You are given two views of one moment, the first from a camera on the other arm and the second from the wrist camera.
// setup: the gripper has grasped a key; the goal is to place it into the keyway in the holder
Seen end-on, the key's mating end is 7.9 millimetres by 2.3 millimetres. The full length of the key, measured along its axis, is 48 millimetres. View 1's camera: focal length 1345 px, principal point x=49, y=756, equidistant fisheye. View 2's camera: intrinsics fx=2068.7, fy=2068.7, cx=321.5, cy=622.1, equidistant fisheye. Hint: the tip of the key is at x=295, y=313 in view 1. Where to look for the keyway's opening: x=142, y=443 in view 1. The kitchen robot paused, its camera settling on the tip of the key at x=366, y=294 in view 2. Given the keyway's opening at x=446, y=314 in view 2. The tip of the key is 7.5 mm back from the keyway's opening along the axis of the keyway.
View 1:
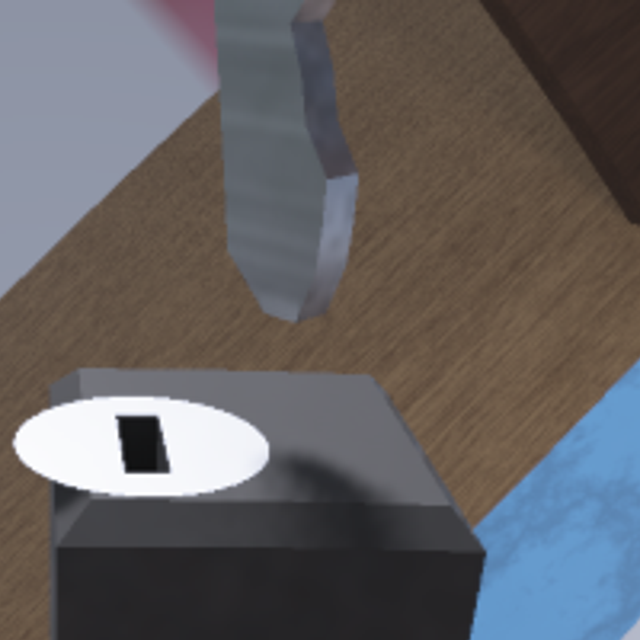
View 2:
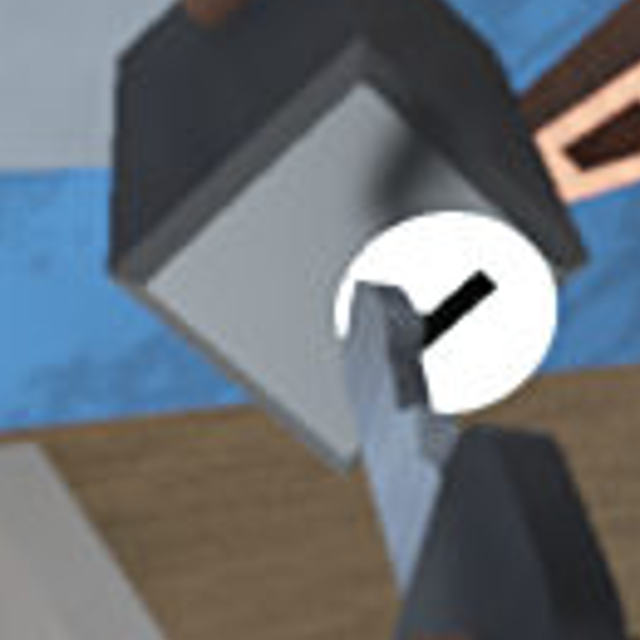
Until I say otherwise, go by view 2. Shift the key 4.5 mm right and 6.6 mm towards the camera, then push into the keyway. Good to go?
Not yet. That move goes the wrong way. Tilt the key's rear end 2.5 degrees left and 4.8 degrees towards the camera, pivoting on its leading end. Roll it 33.9 degrees clockwise, as seen from its rear end. Shift the key 4.5 mm right and 6.6 mm away from the camera. Then guide it straight in.
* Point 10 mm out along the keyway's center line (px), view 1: x=148, y=268
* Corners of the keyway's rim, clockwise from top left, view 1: x=115, y=415, x=158, y=415, x=171, y=474, x=124, y=473
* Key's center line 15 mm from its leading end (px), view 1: x=285, y=35
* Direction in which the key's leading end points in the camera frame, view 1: [0.09, 0.80, 0.59]
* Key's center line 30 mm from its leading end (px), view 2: x=461, y=601
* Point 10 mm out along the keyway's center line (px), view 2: x=467, y=388
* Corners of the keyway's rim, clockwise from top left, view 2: x=387, y=343, x=479, y=262, x=505, y=286, x=413, y=366
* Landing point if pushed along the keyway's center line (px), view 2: x=355, y=242
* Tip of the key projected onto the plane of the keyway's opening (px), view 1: x=284, y=441
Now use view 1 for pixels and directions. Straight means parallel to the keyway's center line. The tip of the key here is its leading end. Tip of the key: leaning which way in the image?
Right
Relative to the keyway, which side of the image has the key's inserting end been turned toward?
Right
